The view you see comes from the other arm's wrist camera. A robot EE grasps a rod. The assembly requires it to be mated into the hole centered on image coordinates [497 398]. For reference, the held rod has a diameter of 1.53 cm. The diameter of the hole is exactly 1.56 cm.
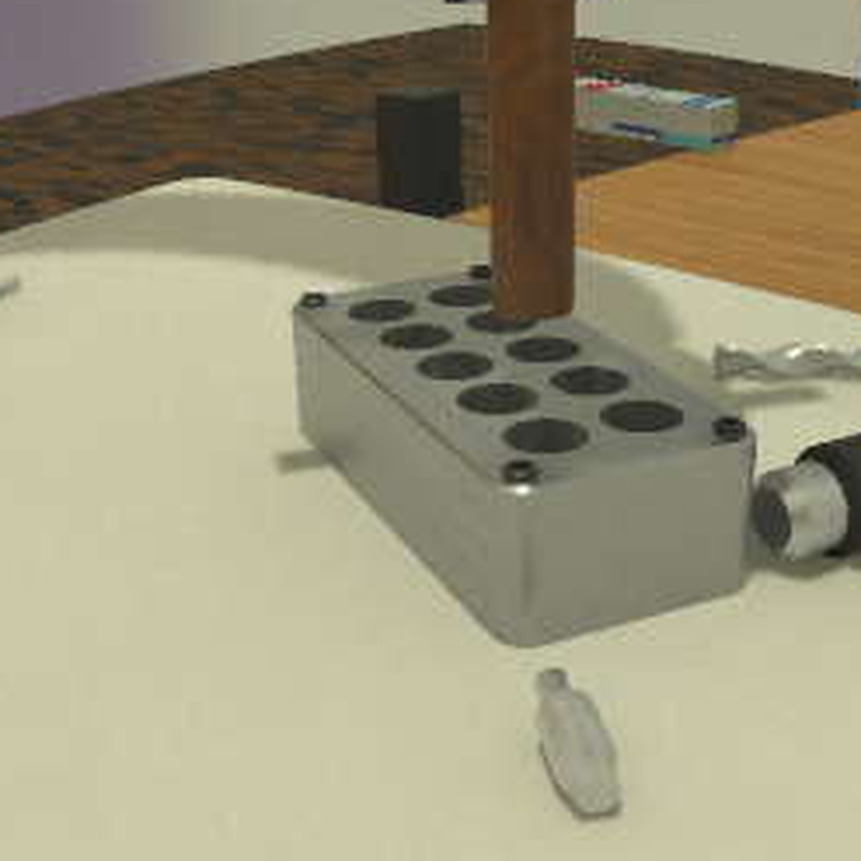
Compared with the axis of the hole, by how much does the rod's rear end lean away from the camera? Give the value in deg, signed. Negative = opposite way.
0

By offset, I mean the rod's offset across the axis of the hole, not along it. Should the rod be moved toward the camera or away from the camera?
toward the camera

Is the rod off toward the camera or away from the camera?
away from the camera

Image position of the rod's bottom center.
[532, 307]

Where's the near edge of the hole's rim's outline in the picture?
[497, 414]

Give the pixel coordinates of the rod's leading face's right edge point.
[574, 307]

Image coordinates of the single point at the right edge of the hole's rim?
[539, 398]

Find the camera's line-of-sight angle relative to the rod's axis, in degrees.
71

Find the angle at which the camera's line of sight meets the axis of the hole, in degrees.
68

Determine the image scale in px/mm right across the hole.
5.3

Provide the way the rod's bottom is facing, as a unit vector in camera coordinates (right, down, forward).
[0.00, 0.86, 0.52]

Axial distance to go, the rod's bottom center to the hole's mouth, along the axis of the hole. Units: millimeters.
17.0 mm

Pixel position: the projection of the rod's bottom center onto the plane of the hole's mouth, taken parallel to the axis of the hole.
[533, 392]
